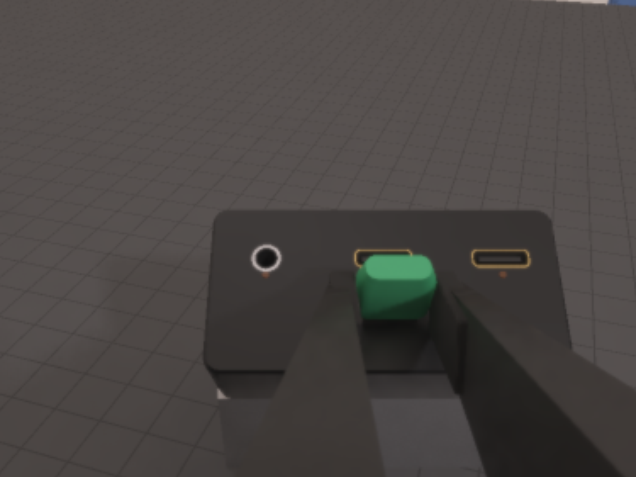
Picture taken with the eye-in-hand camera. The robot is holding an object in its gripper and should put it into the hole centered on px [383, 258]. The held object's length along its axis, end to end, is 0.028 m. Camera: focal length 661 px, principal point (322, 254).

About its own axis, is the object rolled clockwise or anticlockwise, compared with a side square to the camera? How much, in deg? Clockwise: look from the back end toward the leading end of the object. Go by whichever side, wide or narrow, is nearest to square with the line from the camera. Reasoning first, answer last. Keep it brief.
Across its leading end, its midline runs from (360, 318) to (415, 318)
Square to the camera, that would run from (361, 313) to (415, 324)
So it's rolled about 13° anticlockwise
=> Anticlockwise, 13°
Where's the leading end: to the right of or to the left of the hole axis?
Right
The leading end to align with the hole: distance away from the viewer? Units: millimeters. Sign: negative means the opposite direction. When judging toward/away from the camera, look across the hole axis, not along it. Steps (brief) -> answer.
Leading end at (388, 318), hole at (383, 258)
Gap along the axis ≈ 0.4 mm
Pushed straight in, it lands at (388, 319)
Its miss has a component of 58.4 px toward the viewer
Scale that way ≈ 3.3 px/mm
Offset = 58.4 / 3.3 = 17.7 mm
=> +17.7
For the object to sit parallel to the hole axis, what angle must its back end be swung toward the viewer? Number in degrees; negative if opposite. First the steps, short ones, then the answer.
If it were straight, the object would be seen about 20° from end-on
It's seen about 27° from end-on
Its back end leans 27 - 20 = 7° away from the viewer, so its leading end points toward the viewer
=> +7
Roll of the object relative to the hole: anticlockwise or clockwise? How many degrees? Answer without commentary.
0°
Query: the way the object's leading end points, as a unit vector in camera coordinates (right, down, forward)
[-0.01, 0.53, 0.85]
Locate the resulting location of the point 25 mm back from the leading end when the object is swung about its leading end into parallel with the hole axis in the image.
(397, 284)
